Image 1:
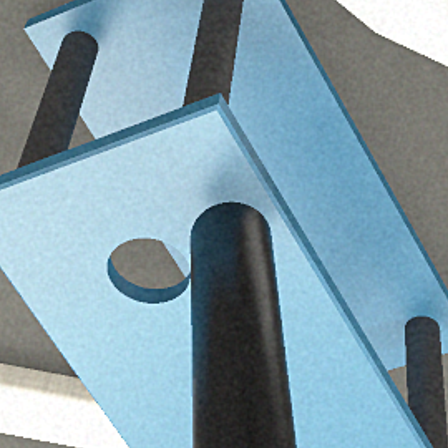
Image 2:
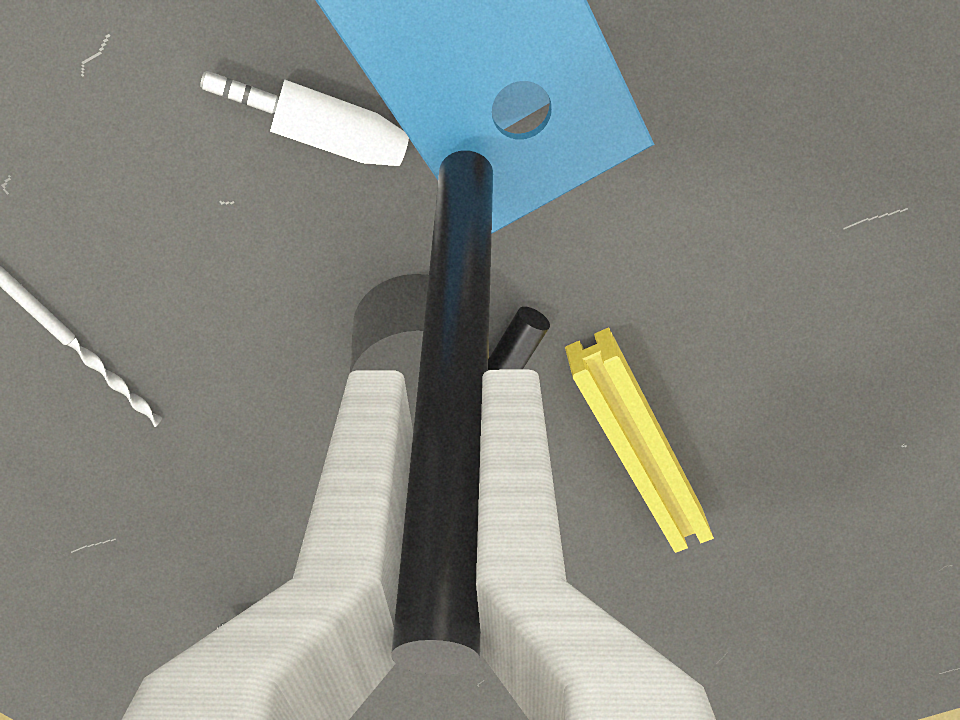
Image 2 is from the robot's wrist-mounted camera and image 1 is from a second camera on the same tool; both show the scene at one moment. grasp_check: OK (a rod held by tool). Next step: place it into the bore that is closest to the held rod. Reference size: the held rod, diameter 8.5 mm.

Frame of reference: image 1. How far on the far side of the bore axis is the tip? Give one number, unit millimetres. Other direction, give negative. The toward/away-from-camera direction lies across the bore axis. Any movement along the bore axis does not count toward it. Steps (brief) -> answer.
Image 1: tip at [230, 238], bore at [148, 271]
Image 2: tip at [466, 173], bore at [521, 110]
Let g be the gap along the axis, d the offset away from image 1's camera, and s the offset to the right in image 1
s ≈ 8.1 mm
In image 1 it looks -4.9 mm out along the axis: 0.68 g + 0.73 d - 0.03 s = -4.9
In image 2 it looks 6.1 mm out along the axis: 0.39 g - 0.84 d - 0.37 s = 6.1
Solving: g = 3.2 mm, d = -9.3 mm
Final answer: -9.3
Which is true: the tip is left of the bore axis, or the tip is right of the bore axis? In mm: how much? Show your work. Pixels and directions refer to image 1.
Tip at [230, 238], bore at [148, 271]
Gap along the axis ≈ 3.1 mm
Pushed straight in, it lands at [233, 218]
Its miss has a component of 75.1 px right
Scale that way ≈ 9.28 px/mm
Offset = 75.1 / 9.28 = 8.1 mm
Final answer: Right, 8.1 mm
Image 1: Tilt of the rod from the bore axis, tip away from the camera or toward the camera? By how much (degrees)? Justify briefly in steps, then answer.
If it were straight, the rod would be seen about 41° from end-on
It's seen about 31° from end-on
Its tail end leans 41 - 31 = 10° toward the camera, so its tip points away from the camera
Final answer: Away, 10°
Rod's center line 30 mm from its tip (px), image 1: [243, 429]
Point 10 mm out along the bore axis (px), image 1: [135, 338]
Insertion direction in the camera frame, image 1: [0.12, -0.45, 0.89]
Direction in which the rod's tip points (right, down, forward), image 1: [0.00, -0.29, 0.96]
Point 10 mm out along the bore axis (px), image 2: [530, 137]
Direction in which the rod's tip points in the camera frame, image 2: [0.03, -0.75, 0.66]
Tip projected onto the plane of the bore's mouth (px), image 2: [464, 164]
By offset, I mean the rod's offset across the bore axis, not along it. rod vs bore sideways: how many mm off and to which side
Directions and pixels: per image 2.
10.5 mm, left
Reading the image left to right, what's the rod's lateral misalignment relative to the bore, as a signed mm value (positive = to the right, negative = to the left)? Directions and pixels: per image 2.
-10.5 mm
